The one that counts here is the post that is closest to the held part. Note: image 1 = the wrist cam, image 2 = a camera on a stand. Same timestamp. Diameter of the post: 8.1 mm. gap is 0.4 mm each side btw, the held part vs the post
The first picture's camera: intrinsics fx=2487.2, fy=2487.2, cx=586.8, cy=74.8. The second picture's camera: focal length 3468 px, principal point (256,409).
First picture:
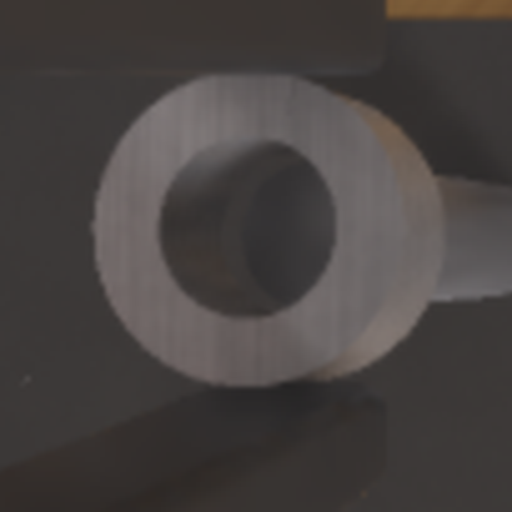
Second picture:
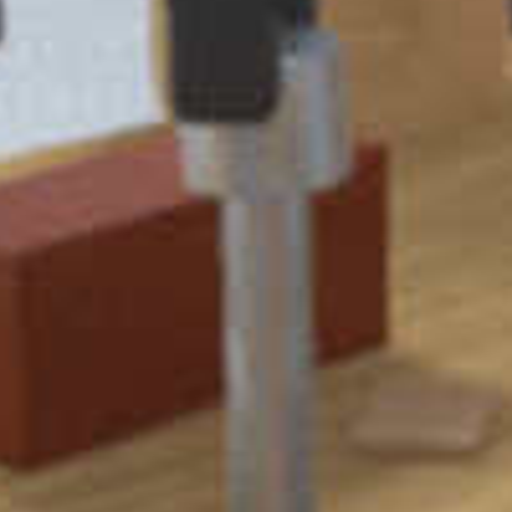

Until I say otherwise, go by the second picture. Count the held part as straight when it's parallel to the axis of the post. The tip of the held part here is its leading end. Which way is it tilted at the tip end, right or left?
right
